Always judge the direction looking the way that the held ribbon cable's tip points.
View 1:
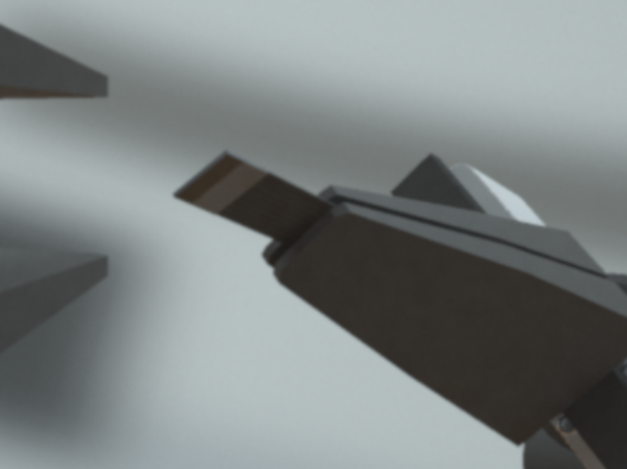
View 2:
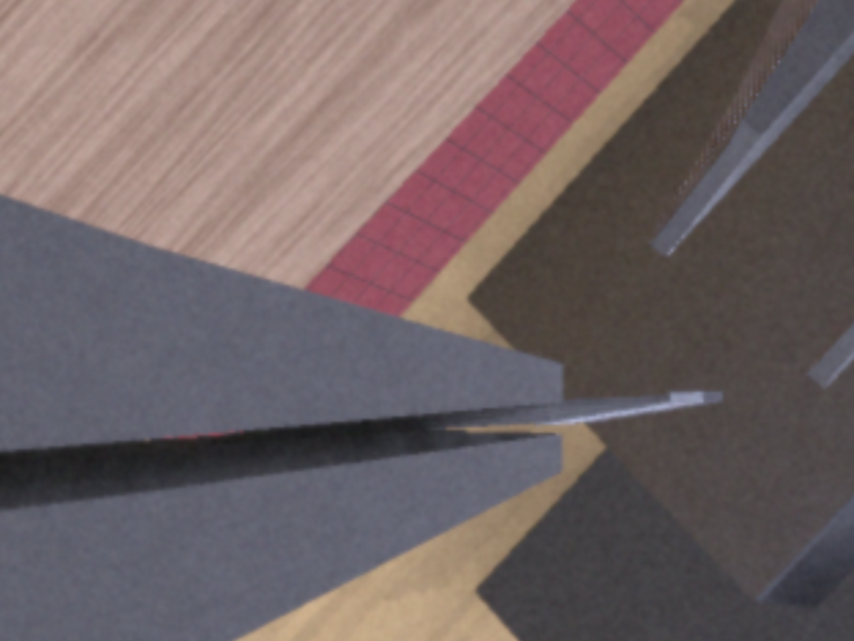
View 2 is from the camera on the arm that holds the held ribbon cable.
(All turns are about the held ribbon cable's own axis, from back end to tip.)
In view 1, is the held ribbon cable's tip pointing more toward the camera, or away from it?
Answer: toward
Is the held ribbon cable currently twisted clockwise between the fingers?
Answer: no
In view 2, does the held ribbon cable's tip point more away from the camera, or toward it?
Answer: away
